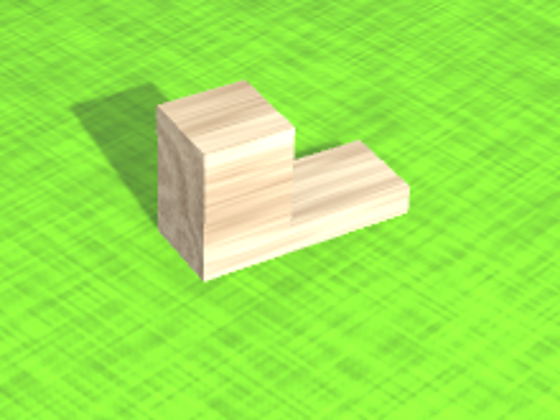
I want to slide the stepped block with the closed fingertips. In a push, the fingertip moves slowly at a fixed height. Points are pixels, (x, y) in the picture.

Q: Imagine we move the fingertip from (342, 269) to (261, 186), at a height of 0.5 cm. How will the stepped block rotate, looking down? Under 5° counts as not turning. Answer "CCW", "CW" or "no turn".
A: CCW
